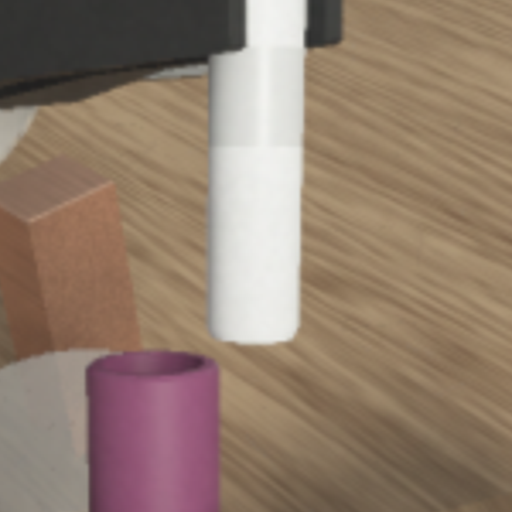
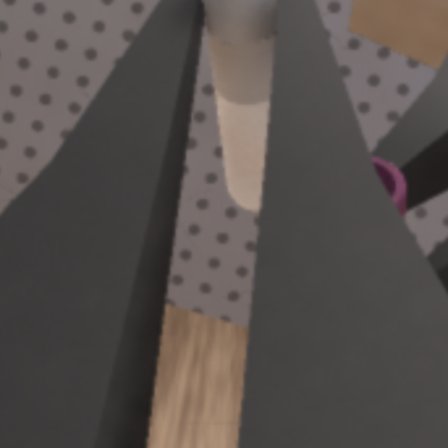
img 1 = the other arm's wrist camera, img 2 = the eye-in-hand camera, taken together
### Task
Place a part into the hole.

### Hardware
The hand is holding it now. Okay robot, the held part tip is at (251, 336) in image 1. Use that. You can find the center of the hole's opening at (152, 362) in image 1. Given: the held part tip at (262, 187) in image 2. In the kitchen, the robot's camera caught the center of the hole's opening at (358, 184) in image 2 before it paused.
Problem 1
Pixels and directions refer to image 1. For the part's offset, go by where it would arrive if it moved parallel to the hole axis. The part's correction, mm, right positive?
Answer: -8.8 mm

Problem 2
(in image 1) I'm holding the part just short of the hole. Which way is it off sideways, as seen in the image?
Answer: Right.

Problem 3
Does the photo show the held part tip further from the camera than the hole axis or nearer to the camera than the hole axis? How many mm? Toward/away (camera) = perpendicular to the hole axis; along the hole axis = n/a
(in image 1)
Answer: further, 8.0 mm

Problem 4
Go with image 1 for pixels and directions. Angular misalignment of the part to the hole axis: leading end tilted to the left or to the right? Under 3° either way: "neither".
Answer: neither

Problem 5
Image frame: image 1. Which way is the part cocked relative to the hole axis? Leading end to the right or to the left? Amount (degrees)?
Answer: left, 1°
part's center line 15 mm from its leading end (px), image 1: (254, 170)
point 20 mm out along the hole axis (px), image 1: (148, 128)
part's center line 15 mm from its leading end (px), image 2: (251, 94)
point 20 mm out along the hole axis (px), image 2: (360, 54)
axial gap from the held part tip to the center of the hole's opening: 0.7 mm
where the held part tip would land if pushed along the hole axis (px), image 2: (262, 191)
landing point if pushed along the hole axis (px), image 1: (251, 343)

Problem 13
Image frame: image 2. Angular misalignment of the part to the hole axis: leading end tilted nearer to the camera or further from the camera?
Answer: further

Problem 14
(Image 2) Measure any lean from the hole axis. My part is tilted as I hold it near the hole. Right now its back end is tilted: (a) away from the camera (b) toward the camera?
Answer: b
